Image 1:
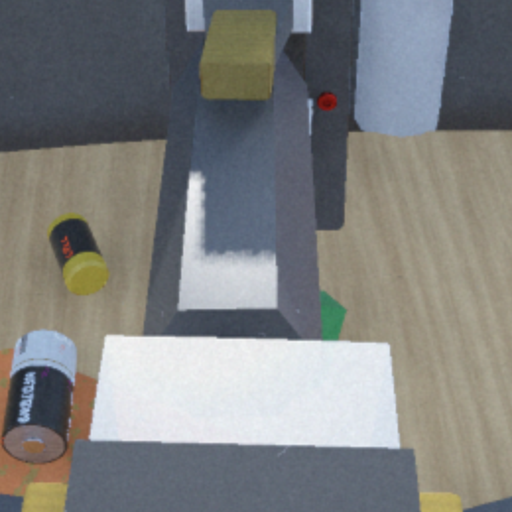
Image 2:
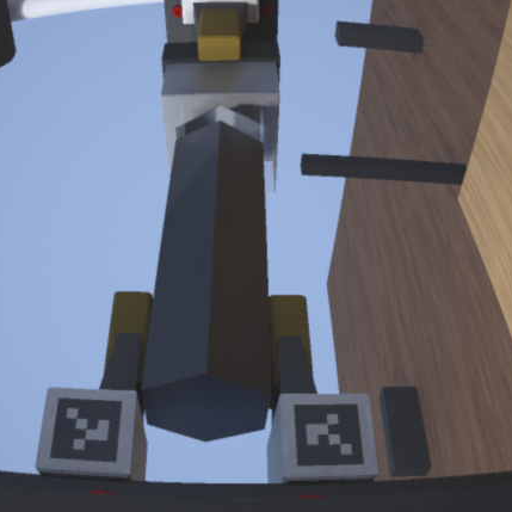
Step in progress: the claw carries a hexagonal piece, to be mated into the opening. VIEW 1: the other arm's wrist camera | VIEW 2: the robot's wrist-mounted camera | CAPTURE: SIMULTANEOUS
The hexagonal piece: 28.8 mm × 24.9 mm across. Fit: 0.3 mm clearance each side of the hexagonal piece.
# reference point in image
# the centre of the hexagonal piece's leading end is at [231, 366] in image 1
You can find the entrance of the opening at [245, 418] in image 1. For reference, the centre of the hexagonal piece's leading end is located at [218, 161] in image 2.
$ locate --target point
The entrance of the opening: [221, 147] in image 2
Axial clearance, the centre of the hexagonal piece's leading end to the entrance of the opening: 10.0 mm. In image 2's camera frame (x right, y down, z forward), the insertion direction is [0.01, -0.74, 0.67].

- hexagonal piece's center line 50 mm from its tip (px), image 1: [237, 172]
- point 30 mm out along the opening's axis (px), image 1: [249, 283]
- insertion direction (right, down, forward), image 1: [0.00, 0.79, -0.62]
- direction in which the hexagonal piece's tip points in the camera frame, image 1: [0.01, 0.80, -0.60]
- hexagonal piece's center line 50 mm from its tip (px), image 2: [211, 291]
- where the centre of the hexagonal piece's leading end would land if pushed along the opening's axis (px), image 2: [219, 141]
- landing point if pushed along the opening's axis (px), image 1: [229, 414]
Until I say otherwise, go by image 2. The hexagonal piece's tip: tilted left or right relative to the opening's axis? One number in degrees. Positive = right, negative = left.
1
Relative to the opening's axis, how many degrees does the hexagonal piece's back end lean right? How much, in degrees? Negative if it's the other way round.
-1
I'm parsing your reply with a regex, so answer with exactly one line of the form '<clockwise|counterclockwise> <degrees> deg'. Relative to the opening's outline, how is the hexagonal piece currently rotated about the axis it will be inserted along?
clockwise 3 deg
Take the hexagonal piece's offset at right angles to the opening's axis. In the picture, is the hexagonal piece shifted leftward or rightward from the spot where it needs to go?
It's shifted leftward.
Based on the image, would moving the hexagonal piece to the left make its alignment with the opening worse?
Yes
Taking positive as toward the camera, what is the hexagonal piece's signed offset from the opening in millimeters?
+2.4 mm
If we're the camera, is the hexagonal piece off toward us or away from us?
toward us
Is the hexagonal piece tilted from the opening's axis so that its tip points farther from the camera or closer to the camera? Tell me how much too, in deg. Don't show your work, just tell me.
farther, 1°
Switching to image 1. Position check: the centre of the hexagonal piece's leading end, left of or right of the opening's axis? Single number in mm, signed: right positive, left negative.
-2.4
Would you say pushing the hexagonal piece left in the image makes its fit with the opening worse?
Yes
